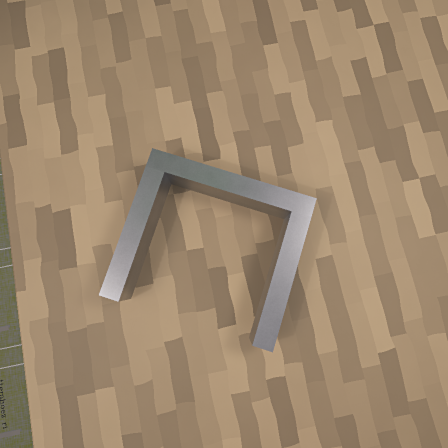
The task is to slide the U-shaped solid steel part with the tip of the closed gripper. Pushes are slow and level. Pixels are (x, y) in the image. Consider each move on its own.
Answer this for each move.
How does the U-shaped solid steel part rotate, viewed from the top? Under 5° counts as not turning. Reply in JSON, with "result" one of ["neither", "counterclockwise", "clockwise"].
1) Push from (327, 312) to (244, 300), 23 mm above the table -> {"result": "clockwise"}
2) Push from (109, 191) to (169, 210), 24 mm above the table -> {"result": "neither"}
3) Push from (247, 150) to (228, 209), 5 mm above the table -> {"result": "neither"}
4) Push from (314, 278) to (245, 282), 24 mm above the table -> {"result": "clockwise"}
